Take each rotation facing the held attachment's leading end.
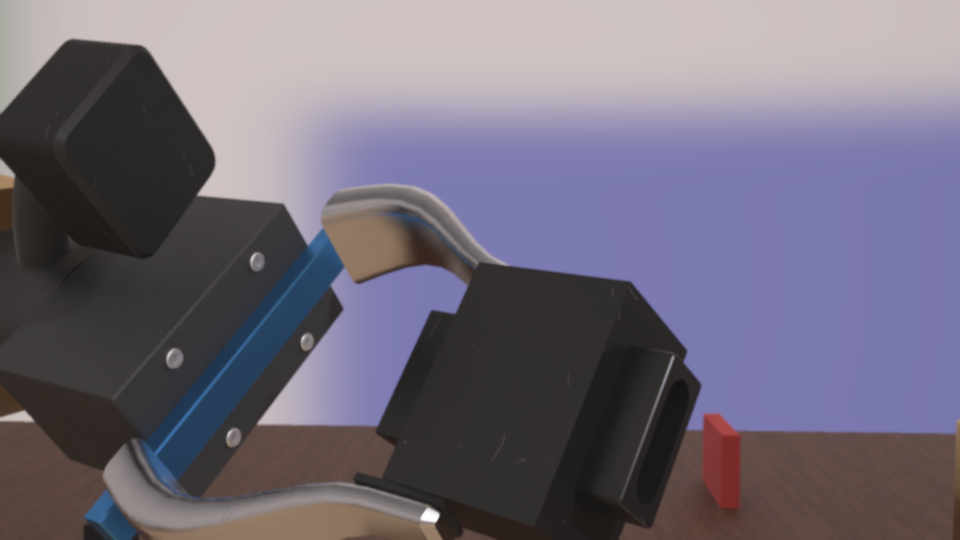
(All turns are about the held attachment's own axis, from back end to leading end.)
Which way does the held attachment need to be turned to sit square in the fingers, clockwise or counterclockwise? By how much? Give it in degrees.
16.8° clockwise
